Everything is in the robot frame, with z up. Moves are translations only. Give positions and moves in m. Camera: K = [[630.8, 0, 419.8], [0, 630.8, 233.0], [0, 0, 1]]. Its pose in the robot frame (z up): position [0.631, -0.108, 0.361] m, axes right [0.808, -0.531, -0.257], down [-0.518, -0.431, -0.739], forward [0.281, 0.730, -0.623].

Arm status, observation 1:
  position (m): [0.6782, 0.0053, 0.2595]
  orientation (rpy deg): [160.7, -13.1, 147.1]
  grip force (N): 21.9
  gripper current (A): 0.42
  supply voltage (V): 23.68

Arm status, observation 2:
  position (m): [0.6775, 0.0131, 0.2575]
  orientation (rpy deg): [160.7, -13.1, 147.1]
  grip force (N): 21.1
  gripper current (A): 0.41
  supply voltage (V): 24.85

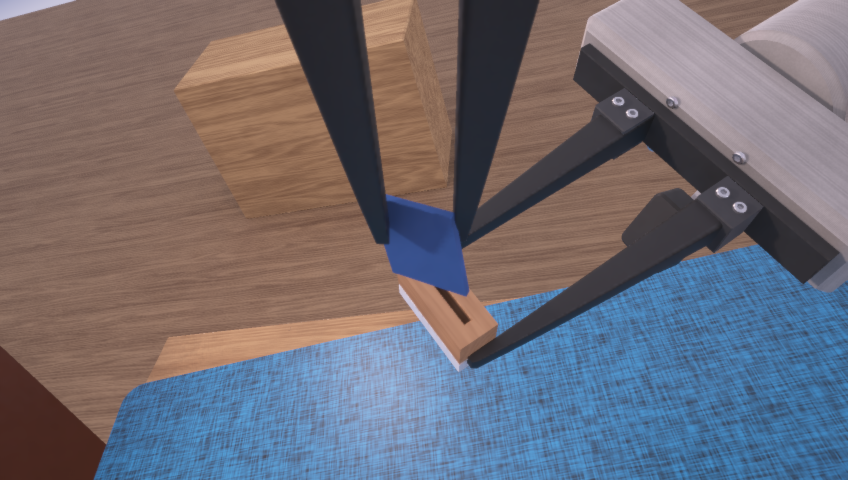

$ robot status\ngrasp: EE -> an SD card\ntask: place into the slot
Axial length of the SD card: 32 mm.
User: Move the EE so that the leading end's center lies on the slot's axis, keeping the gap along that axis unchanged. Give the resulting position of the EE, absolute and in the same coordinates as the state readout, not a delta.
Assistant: [0.6870, 0.0176, 0.2594]

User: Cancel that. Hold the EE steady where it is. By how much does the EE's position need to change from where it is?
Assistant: [0.0000, 0.0000, 0.0000]
